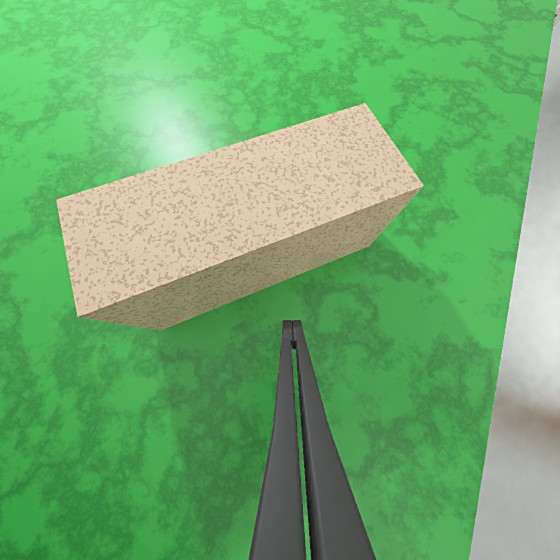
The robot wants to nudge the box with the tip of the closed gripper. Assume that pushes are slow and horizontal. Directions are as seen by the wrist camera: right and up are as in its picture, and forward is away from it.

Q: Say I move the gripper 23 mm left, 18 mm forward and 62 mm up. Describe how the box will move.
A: It slides along with almost no turn.

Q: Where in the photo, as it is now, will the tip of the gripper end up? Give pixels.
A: [256, 229]

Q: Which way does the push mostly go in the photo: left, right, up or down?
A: up
